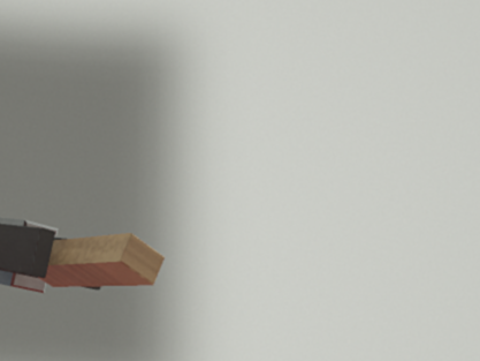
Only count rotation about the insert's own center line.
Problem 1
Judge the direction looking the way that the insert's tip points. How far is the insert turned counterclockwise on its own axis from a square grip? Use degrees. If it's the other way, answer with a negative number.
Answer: 18.1
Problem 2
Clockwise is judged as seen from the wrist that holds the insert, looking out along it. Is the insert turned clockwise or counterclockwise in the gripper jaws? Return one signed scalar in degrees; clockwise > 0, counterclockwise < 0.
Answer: -18.1
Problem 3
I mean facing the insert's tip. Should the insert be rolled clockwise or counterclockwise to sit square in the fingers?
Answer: counterclockwise
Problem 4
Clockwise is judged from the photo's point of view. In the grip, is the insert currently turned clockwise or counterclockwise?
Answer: clockwise
